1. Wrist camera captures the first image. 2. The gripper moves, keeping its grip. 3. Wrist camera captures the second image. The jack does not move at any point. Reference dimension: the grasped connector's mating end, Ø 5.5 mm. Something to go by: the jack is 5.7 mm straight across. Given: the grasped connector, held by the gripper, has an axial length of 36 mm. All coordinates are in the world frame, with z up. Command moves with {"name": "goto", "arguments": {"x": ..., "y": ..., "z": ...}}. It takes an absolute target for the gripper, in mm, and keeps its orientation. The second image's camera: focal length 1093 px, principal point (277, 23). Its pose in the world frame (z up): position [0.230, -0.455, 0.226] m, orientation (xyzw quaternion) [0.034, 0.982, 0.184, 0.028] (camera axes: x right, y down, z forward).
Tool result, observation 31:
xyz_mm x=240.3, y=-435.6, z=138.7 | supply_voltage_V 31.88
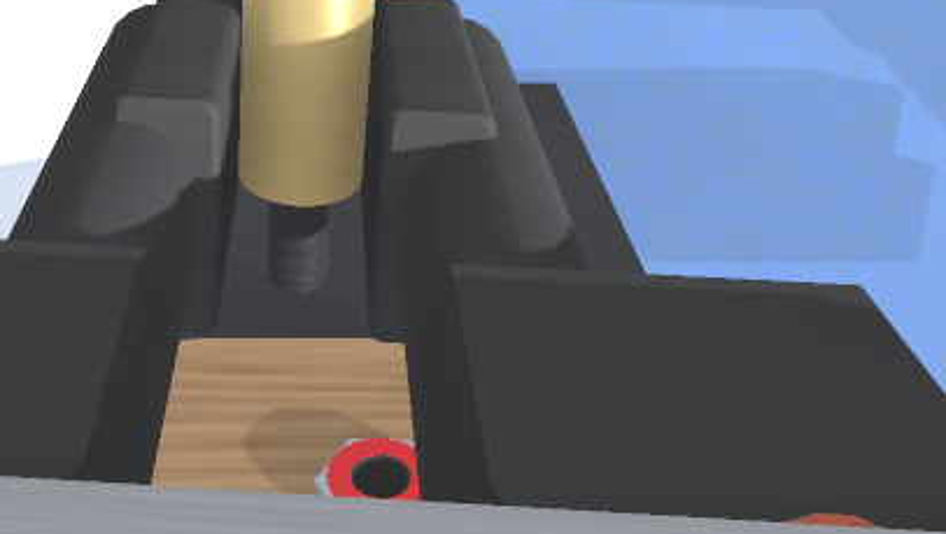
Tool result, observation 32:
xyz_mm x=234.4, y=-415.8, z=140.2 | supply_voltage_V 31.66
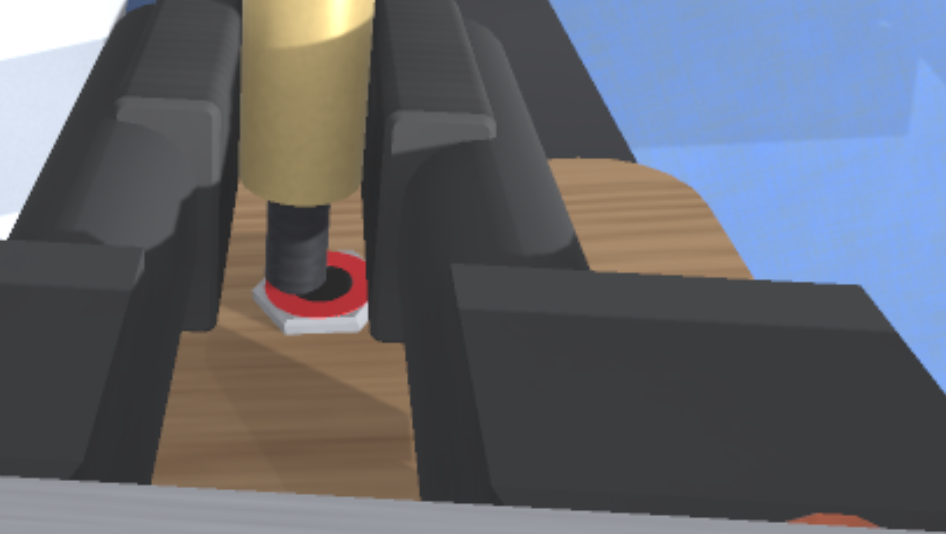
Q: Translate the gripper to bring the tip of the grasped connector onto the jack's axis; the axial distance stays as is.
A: {"name": "goto", "arguments": {"x": 232.1, "y": -415.8, "z": 140.0}}
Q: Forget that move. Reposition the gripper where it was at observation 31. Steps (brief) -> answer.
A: Now at x=234.4, y=-415.8, z=140.2
Move by x=5.9, y=-19.8, z=-1.5
x: 234.4 + 5.9 = 240.3
y: -415.8 - 19.8 = -435.6
z: 140.2 - 1.5 = 138.7
So: {"name": "goto", "arguments": {"x": 240.3, "y": -435.6, "z": 138.7}}
